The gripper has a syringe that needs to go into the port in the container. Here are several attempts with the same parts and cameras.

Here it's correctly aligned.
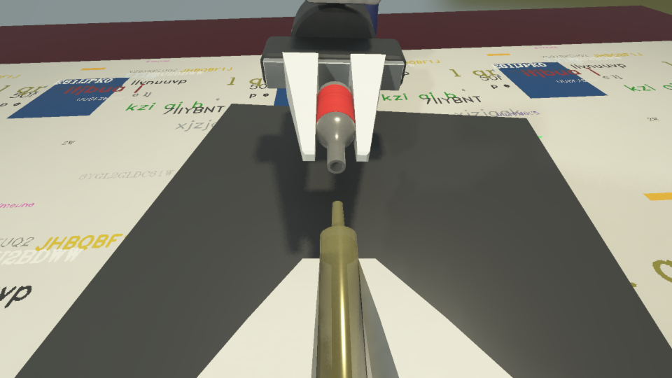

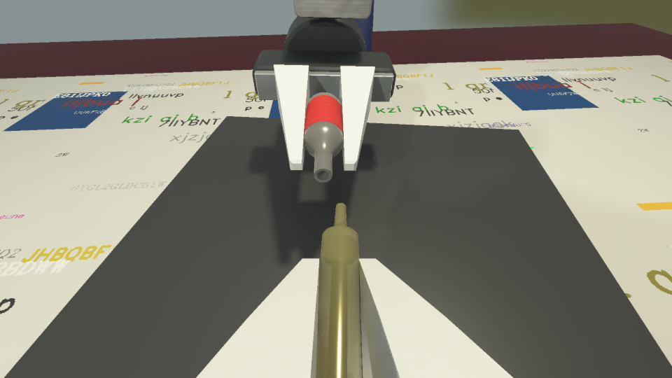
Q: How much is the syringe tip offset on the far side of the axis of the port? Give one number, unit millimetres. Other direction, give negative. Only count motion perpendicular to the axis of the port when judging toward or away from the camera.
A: 0
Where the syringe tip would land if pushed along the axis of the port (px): (339, 175)

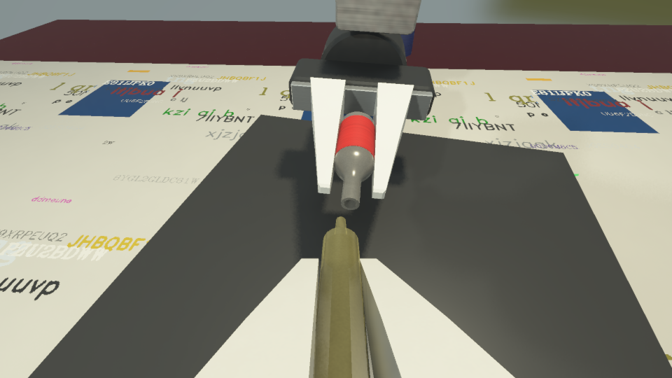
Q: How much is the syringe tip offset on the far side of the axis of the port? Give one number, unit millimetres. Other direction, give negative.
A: 0
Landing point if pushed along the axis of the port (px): (342, 203)

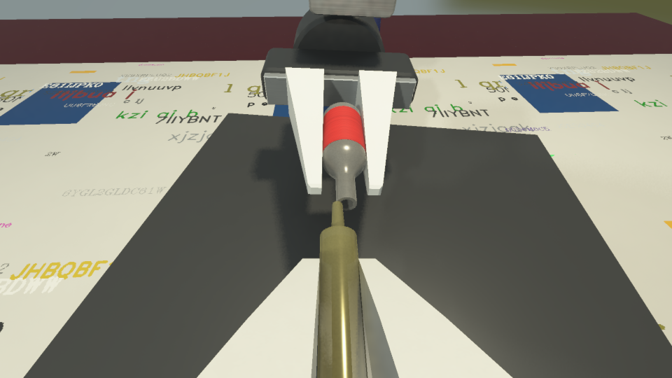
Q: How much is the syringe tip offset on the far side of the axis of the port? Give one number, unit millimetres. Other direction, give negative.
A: 0
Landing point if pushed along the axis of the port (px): (337, 204)

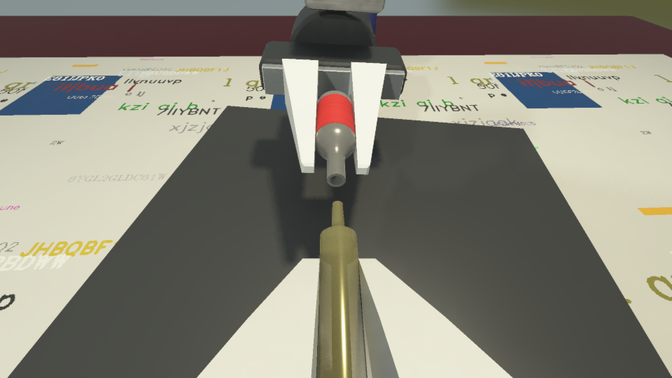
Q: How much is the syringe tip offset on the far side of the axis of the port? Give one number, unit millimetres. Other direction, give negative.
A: -2
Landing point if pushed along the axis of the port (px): (336, 177)

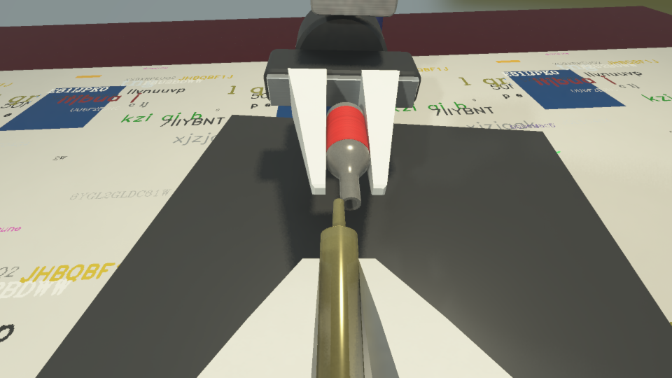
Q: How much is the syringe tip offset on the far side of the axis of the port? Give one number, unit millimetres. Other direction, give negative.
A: -2
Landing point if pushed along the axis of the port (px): (338, 201)

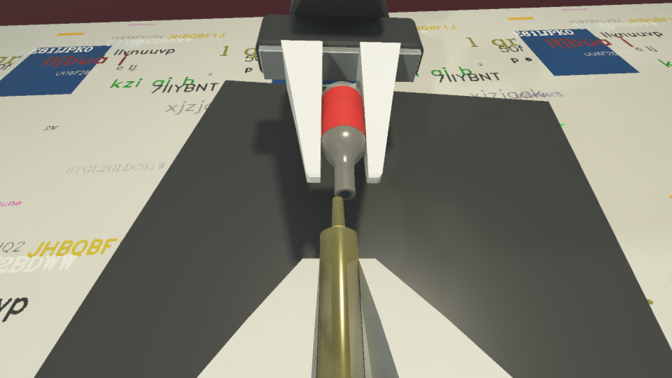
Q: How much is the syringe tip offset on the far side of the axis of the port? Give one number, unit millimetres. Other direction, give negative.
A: -2
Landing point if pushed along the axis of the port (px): (337, 192)

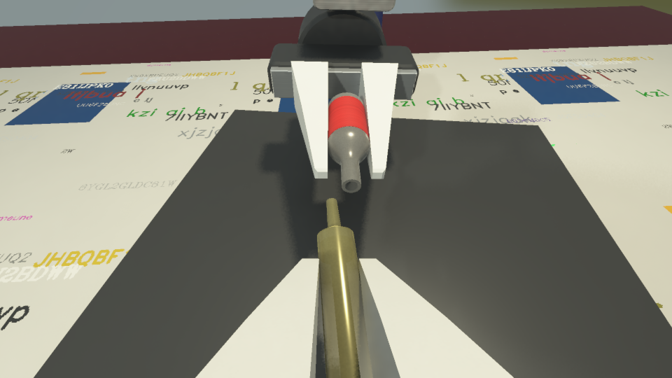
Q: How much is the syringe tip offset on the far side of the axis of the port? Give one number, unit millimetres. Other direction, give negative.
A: -4
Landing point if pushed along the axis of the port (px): (331, 181)
